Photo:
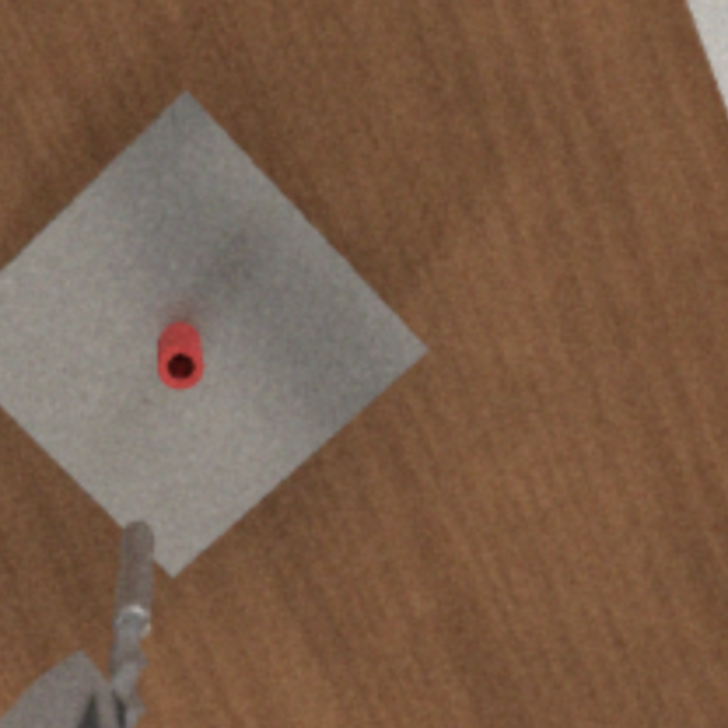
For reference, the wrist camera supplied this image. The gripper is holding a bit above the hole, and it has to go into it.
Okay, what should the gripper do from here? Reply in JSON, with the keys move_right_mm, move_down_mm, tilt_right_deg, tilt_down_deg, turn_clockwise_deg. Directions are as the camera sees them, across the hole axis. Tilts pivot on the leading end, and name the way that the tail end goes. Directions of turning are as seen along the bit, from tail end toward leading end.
{"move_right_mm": 5.9, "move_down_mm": -7.7, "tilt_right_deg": 0, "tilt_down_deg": 0, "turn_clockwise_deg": 0}

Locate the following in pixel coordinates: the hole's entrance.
[180, 367]

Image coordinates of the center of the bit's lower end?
[137, 534]

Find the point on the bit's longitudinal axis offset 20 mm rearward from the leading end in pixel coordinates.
[133, 593]

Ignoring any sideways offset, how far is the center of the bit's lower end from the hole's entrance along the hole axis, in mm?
Can't tell exactly when looking along the axis: about 63 to 87 mm. A side view would help.

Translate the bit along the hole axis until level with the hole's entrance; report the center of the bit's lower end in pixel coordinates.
[146, 410]

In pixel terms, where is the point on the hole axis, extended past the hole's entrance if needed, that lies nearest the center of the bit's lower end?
[184, 477]

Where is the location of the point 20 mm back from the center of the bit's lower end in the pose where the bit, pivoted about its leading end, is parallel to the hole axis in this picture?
[133, 593]

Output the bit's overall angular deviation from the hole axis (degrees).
0
